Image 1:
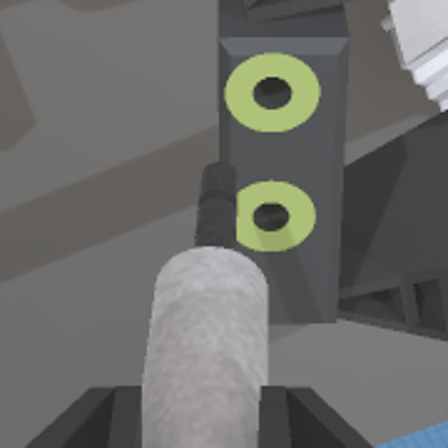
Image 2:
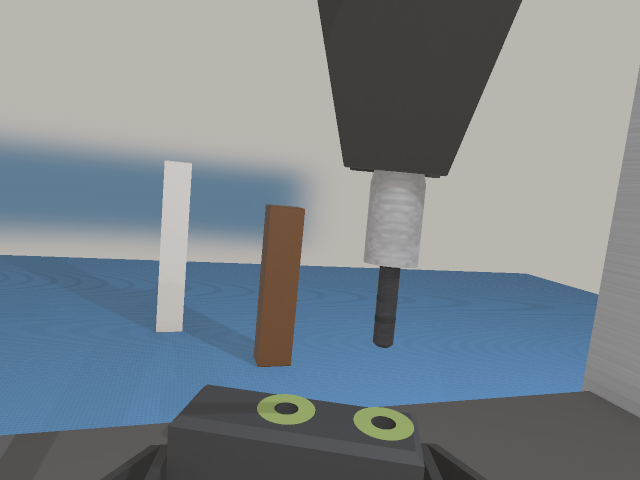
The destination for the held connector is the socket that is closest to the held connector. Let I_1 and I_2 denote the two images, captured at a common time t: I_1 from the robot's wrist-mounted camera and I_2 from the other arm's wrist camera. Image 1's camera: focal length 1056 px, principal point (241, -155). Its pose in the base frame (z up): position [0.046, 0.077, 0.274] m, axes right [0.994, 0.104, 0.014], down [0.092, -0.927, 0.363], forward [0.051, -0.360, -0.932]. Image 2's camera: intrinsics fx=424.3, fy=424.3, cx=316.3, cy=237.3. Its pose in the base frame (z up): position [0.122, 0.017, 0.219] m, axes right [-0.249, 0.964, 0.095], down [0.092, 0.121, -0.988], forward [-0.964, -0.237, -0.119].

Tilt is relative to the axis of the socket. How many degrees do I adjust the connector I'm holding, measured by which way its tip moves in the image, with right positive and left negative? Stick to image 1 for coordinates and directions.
-2°

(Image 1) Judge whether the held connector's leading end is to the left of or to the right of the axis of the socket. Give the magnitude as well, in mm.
5.3 mm left

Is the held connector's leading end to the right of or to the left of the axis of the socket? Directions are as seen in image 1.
Left

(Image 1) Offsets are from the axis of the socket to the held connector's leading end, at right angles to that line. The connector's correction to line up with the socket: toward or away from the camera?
Toward

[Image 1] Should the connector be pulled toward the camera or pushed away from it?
pulled
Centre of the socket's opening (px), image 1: (272, 93)
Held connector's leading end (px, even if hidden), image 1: (220, 173)
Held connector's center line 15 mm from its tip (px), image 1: (211, 300)
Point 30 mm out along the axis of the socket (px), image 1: (288, 332)
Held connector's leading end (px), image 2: (382, 345)
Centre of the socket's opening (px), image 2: (383, 422)
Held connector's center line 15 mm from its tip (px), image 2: (391, 257)
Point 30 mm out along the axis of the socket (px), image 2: (401, 236)
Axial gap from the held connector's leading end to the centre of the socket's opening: 10.8 mm
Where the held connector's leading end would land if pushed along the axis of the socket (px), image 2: (376, 405)
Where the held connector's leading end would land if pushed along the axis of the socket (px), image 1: (220, 102)

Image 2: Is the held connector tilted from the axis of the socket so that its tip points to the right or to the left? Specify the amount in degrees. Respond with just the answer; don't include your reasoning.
0 degrees
